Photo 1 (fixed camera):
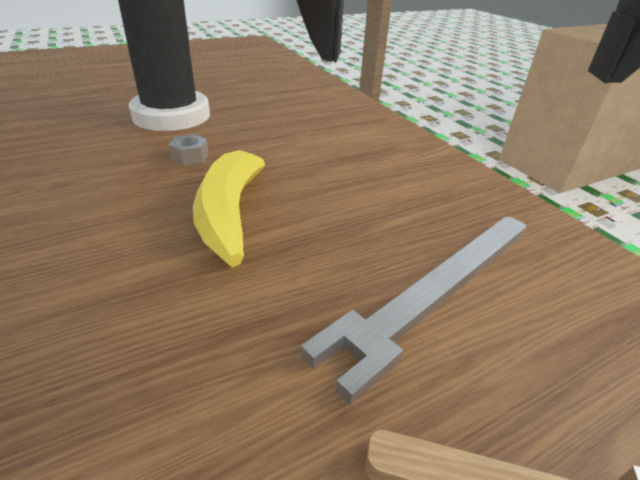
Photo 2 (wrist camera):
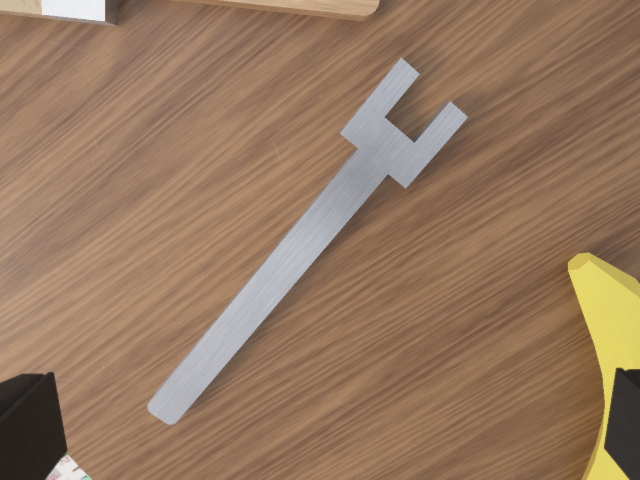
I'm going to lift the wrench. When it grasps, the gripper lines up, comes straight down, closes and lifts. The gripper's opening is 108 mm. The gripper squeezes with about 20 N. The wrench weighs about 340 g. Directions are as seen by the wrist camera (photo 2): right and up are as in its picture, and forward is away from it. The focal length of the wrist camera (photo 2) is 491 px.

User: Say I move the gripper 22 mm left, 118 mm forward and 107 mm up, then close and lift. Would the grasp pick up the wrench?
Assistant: No.
